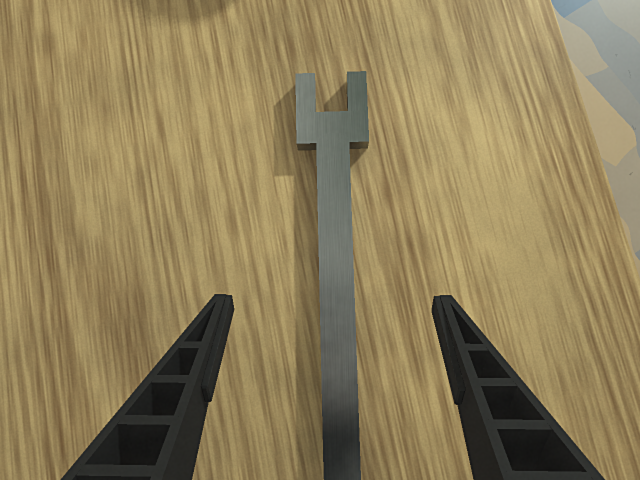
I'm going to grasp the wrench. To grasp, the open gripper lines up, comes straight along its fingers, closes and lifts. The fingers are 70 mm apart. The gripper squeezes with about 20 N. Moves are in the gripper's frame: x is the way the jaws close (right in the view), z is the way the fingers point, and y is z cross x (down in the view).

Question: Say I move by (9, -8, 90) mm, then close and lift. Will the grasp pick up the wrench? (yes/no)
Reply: no
